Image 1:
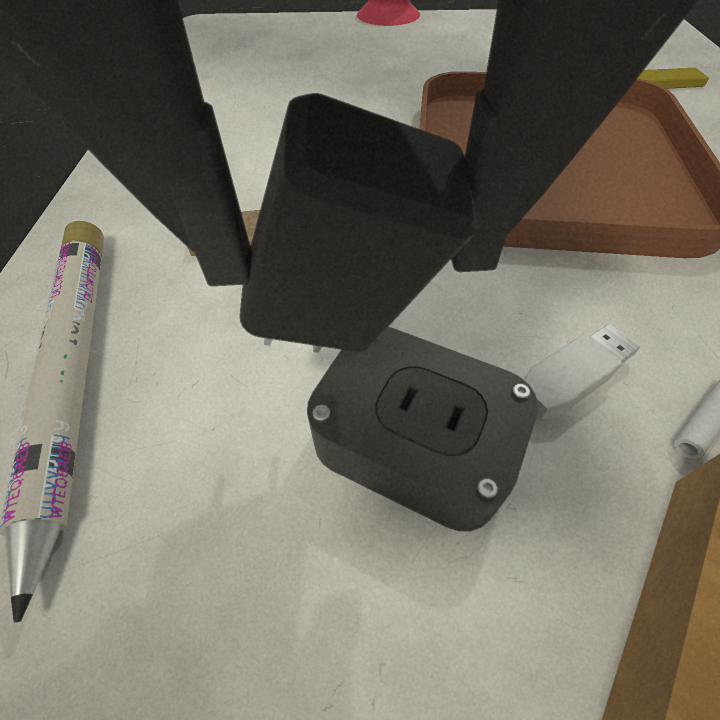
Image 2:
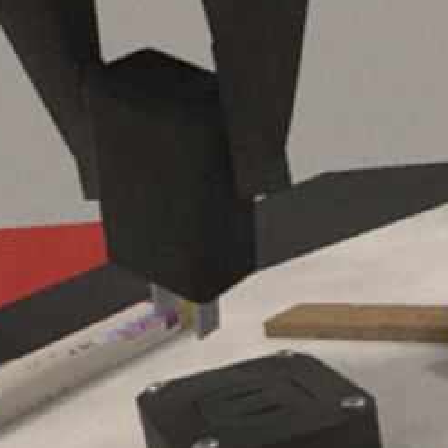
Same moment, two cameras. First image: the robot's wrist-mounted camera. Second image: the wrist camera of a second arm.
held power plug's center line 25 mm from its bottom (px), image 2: [179, 230]
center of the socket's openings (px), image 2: [252, 402]
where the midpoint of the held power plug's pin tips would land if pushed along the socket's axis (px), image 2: [195, 361]
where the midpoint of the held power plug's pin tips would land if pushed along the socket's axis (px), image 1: [296, 360]
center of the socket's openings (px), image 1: [431, 408]
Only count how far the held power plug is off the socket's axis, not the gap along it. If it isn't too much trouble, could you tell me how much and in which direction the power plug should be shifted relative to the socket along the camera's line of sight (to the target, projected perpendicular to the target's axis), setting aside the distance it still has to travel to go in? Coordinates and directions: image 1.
16.1 mm toward the camera
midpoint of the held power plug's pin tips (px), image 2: [187, 322]
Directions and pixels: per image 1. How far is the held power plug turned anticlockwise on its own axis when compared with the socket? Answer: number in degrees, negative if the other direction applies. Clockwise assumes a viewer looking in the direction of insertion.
31
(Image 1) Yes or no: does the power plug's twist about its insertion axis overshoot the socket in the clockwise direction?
No
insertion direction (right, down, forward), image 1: [0.01, 0.59, 0.81]
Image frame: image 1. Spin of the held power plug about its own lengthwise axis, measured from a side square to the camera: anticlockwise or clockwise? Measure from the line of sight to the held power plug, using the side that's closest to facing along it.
anticlockwise
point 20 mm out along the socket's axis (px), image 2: [234, 306]
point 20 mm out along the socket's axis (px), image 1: [442, 361]
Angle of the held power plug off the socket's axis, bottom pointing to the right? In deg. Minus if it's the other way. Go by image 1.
-22
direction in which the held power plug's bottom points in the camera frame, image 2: [-0.08, 0.78, 0.62]
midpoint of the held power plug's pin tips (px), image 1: [291, 338]
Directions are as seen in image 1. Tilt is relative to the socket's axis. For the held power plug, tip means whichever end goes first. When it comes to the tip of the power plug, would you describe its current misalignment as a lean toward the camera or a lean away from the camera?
Away
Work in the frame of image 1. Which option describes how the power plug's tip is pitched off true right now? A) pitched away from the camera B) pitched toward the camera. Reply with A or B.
A
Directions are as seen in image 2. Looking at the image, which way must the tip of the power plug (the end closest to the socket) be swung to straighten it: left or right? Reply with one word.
right
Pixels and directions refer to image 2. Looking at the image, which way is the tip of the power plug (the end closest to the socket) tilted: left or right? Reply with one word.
left
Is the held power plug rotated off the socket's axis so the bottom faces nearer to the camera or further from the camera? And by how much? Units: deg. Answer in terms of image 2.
further, 24 deg
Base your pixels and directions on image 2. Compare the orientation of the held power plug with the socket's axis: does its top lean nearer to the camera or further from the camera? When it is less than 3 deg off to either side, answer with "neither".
nearer
